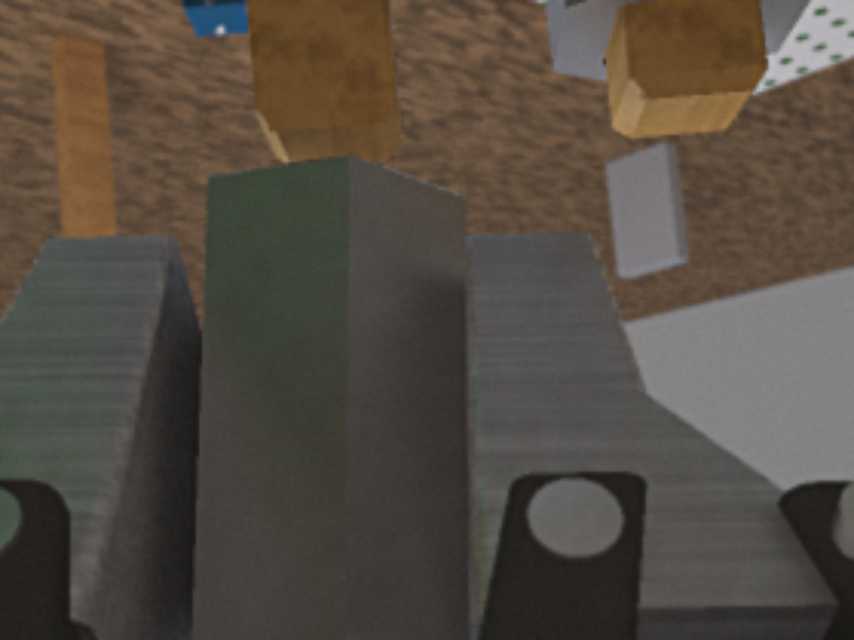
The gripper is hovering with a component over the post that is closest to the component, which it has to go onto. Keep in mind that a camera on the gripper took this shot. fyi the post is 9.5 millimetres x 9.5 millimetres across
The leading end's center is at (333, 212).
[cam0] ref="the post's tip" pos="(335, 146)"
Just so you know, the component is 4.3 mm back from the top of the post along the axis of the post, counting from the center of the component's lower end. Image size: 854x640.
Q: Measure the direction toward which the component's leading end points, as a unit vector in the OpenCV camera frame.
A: [-0.02, -0.98, 0.19]
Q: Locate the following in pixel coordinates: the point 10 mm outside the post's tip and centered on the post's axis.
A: (347, 285)
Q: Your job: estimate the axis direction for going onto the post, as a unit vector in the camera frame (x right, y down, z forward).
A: [-0.10, -0.99, 0.09]
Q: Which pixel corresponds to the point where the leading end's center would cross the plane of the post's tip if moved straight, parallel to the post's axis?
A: (328, 153)
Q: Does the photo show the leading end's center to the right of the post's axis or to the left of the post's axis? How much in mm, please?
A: Left, 0.5 mm
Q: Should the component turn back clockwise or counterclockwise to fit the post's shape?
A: counterclockwise
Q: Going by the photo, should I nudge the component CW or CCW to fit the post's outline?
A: Nudge it 13° CCW.
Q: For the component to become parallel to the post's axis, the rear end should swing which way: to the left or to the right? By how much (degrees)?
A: Right, 5°
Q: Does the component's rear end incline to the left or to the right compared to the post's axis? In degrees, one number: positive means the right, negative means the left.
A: -5
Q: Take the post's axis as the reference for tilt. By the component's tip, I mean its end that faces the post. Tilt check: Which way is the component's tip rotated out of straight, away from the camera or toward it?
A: The tip is rotated 5° away from the camera.
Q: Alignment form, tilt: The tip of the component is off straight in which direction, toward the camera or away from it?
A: The tip is off straight by 5° away from the camera.
